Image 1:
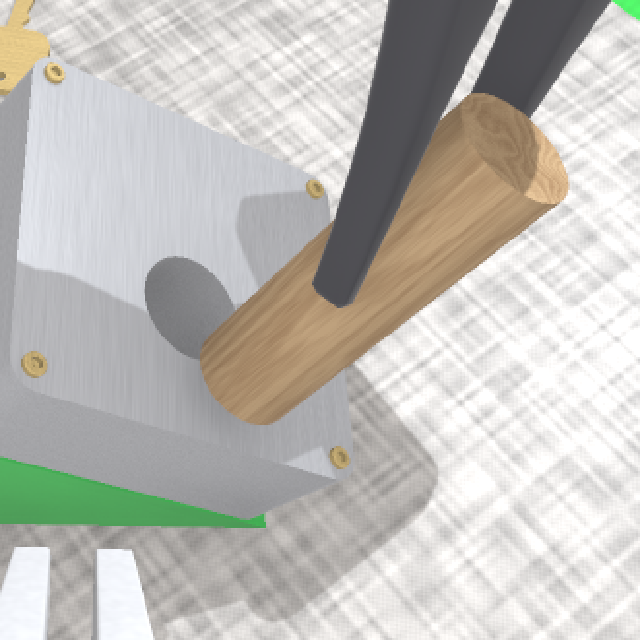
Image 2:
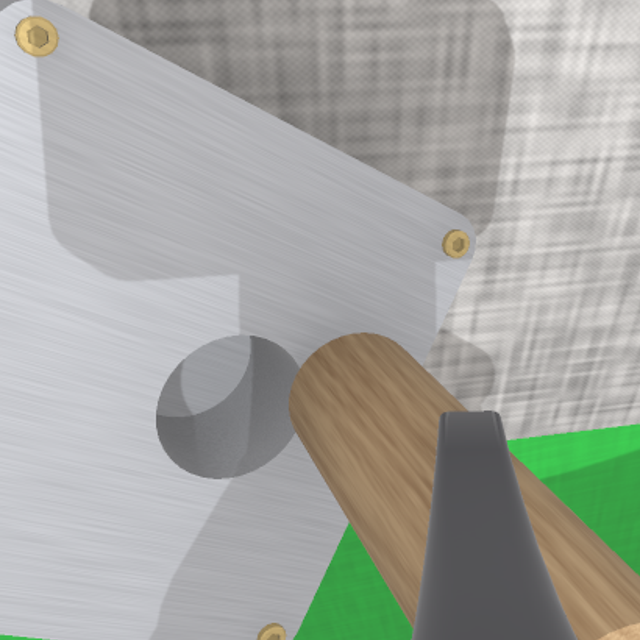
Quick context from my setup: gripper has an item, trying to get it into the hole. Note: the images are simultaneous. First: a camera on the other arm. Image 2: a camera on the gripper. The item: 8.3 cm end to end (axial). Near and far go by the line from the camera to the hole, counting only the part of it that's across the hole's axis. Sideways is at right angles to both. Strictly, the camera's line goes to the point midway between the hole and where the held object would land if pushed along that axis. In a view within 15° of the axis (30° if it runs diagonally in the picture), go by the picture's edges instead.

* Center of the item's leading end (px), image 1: (245, 376)
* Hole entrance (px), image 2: (234, 408)
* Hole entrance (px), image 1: (191, 307)
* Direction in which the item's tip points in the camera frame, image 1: [-0.48, 0.55, 0.69]
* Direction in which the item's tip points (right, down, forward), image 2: [-0.41, -0.30, 0.86]
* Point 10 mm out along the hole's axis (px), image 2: (254, 430)

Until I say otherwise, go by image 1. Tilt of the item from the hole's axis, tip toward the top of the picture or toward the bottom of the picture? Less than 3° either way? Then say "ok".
Down

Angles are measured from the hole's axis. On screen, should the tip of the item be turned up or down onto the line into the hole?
up
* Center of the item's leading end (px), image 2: (355, 396)
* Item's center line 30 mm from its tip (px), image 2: (418, 475)
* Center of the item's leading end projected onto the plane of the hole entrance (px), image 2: (340, 384)
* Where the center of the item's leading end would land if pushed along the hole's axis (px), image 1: (227, 386)
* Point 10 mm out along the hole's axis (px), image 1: (218, 289)
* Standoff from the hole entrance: 6.5 mm

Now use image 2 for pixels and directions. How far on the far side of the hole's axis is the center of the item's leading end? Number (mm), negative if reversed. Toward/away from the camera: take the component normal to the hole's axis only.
+12.4

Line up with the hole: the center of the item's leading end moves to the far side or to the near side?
Near side
